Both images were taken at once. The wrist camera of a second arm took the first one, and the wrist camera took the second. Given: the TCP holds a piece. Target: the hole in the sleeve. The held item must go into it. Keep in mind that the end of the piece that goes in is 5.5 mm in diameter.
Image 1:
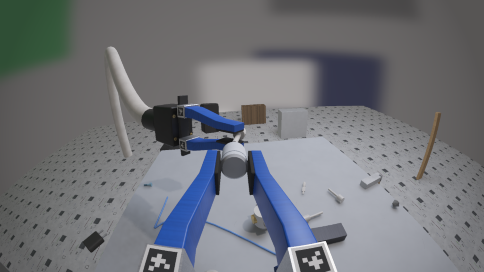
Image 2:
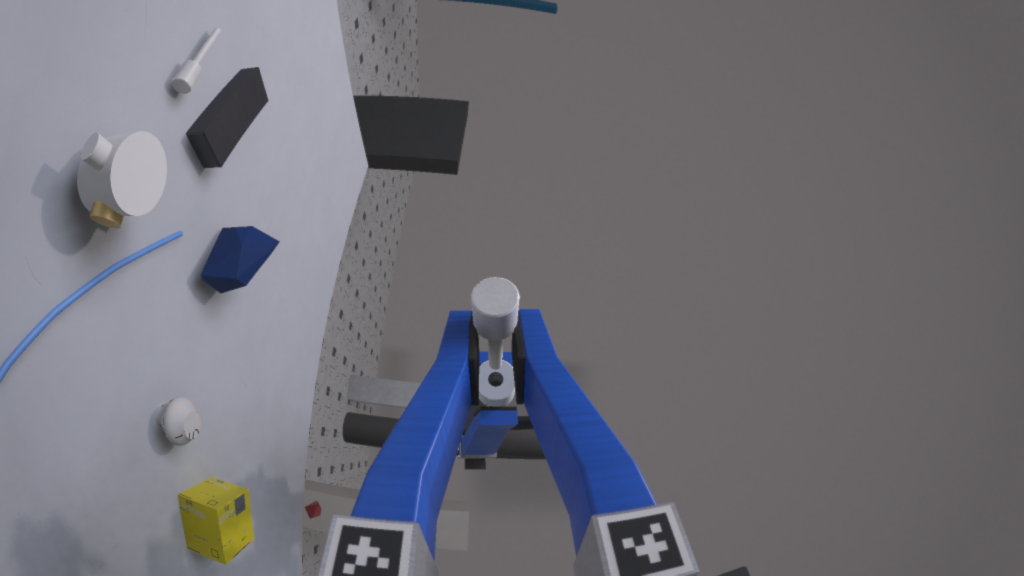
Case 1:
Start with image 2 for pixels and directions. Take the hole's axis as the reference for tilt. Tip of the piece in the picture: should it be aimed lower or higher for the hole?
higher
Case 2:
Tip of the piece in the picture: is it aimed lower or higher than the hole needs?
lower
